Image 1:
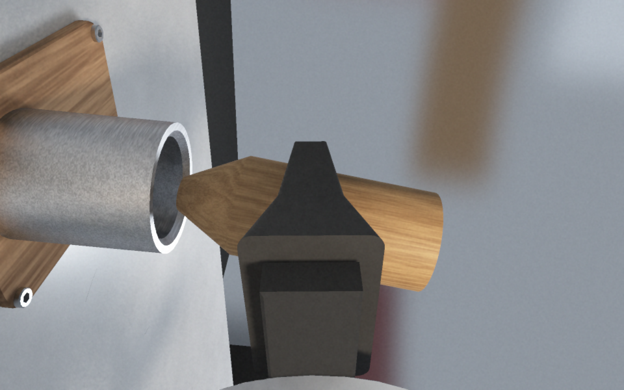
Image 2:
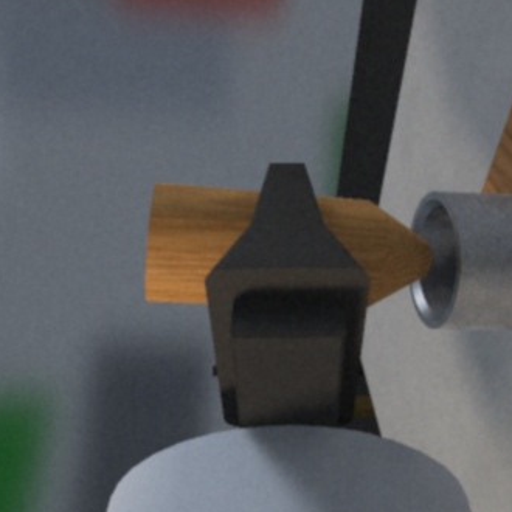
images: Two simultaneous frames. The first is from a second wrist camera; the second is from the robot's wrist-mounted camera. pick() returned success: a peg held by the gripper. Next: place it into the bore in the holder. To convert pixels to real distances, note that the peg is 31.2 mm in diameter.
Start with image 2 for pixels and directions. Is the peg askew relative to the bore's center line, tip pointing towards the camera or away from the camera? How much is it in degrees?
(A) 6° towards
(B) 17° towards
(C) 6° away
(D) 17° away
C
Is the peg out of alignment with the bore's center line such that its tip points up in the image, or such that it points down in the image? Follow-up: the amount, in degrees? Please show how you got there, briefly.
Tip at [423, 258]
50 mm back along its center line: [253, 247]
If it were straight, that would be at [252, 253]
The difference has a component of 5.9 px up in the image
At about 3.59 px/mm, that's 5.9 / 3.59 = 1.6 mm
Its tail end leans asin(1.6 / 50) = 2° that way, so its tip points down in the image
So: down, 2°
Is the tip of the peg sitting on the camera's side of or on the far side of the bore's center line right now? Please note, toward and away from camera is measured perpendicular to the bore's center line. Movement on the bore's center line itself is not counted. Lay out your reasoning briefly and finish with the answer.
Image 2: tip at [423, 258], bore at [430, 259]
Image 1: tip at [182, 193], bore at [173, 188]
Let g be the gap along the axis, d the offset away from image 2's camera, and s the offset downward in image 2
s ≈ -0.2 mm
In image 2 it looks 2.1 mm out along the axis: 0.93 g + 0.37 d = 2.1
In image 1 it looks 1.4 mm across the axis (down is positive): -0.97 d - 0.25 s = 1.4
Solving: g = 2.8 mm, d = -1.4 mm
So: camera's side
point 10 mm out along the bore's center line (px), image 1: [206, 191]
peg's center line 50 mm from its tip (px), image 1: [340, 224]
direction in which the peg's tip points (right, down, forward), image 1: [-0.98, -0.20, -0.02]
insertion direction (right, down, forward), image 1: [-1.00, -0.09, -0.01]
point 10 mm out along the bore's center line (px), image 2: [397, 258]
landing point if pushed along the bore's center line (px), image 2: [432, 258]
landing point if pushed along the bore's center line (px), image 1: [173, 192]
